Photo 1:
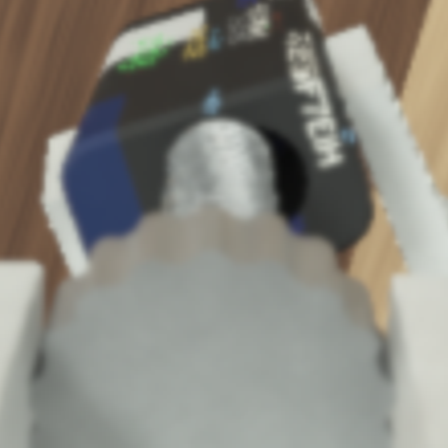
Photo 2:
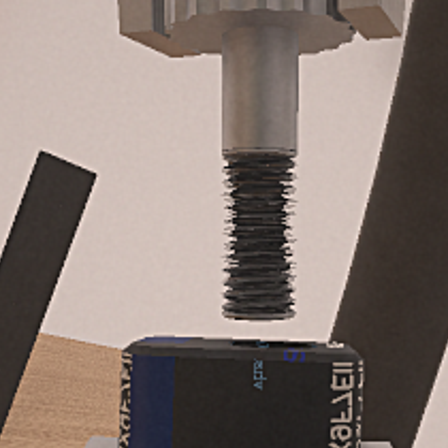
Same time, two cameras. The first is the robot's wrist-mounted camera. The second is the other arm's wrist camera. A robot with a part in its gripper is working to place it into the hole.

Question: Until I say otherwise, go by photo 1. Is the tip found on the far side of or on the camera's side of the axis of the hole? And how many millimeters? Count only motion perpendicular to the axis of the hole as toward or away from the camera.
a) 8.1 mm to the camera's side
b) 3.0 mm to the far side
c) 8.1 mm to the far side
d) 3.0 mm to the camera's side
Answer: d

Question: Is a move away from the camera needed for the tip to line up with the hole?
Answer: yes

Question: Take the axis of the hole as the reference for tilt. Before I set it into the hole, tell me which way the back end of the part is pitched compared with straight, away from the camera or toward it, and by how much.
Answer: Away from the camera by 5°

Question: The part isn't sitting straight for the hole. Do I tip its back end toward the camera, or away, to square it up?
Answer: Toward
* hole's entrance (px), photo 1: (250, 182)
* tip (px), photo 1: (219, 167)
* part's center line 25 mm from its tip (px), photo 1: (216, 268)
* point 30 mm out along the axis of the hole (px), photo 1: (252, 280)
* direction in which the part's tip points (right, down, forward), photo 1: [0.00, -0.26, 0.96]
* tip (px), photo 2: (258, 316)
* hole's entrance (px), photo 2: (272, 344)
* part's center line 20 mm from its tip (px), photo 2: (259, 187)
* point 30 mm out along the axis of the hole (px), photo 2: (279, 146)
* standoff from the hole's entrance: 4.1 mm
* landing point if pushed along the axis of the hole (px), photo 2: (257, 342)
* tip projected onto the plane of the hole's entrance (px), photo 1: (220, 157)
